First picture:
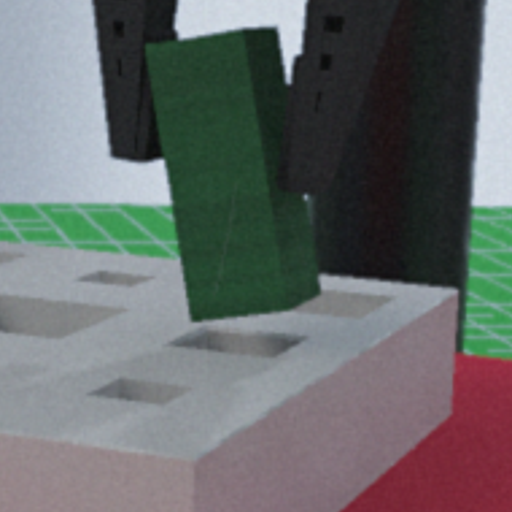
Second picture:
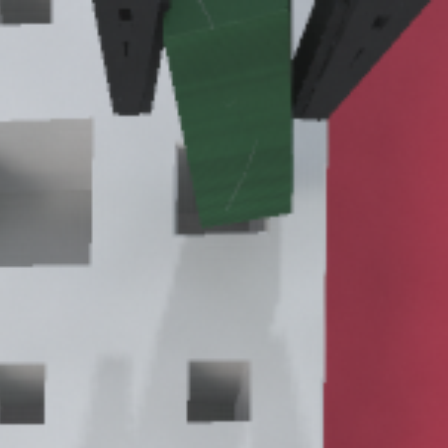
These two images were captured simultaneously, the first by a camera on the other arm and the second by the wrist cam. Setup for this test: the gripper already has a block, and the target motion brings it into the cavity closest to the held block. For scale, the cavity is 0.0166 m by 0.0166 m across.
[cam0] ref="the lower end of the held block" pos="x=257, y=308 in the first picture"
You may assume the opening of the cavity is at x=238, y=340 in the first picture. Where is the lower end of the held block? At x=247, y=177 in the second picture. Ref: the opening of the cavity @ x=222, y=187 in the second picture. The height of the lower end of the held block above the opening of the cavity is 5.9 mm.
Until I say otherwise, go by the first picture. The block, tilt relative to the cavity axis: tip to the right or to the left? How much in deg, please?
12° right

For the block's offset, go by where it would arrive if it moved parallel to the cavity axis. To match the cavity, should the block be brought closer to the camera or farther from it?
Farther

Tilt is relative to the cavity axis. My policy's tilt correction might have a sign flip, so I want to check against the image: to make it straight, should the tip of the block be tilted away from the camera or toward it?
The tip should be tilted away from the camera.

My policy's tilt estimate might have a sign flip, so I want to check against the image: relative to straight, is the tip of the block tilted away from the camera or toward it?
The tip is tilted toward the camera.

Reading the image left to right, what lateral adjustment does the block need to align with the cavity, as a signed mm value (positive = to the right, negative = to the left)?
-2.7 mm
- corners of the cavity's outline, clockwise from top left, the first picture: x=169, y=344, x=208, y=325, x=305, y=337, x=270, y=356
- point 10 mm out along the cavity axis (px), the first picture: x=241, y=277
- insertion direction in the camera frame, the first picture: [-0.04, 0.98, 0.18]
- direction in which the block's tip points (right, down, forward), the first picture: [0.16, 0.98, 0.09]
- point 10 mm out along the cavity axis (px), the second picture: x=229, y=149
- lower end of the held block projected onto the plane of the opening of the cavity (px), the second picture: x=242, y=198
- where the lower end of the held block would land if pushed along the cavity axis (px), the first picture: x=255, y=346
